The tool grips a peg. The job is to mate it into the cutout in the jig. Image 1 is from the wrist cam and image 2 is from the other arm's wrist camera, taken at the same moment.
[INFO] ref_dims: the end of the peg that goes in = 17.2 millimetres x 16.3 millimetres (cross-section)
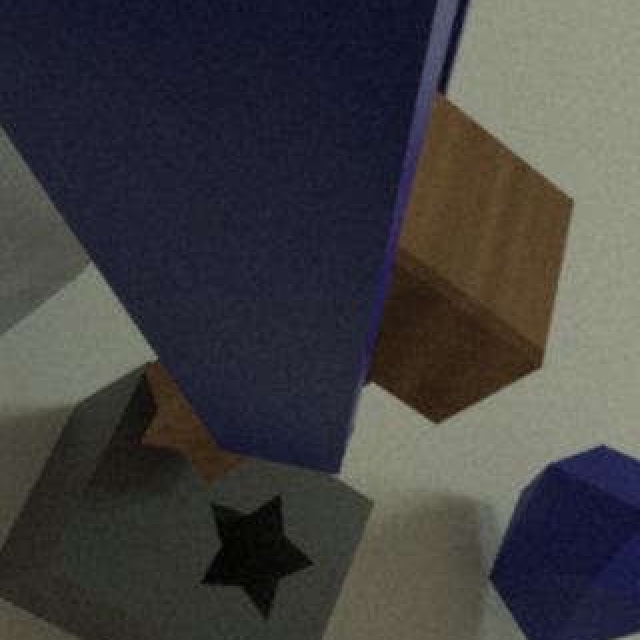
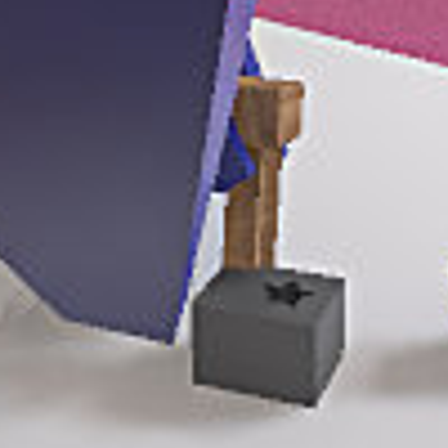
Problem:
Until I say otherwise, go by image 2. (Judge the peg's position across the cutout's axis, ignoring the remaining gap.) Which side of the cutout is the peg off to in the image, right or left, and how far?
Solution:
Left, 12.0 mm
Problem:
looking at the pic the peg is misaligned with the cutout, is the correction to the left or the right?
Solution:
to the right
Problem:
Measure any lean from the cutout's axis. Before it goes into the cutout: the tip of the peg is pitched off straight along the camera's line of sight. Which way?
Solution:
Toward the lens
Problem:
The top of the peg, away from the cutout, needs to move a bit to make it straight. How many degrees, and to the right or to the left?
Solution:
4° to the left
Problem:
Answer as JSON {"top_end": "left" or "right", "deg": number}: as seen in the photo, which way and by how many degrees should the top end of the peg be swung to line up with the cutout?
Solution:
{"top_end": "left", "deg": 4}
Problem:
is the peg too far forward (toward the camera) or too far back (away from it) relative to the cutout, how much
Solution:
too far back, 15.6 mm
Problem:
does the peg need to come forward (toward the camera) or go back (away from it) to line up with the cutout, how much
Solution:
forward, 15.6 mm
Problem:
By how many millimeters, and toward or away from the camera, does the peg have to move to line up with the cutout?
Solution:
15.6 mm toward the camera.
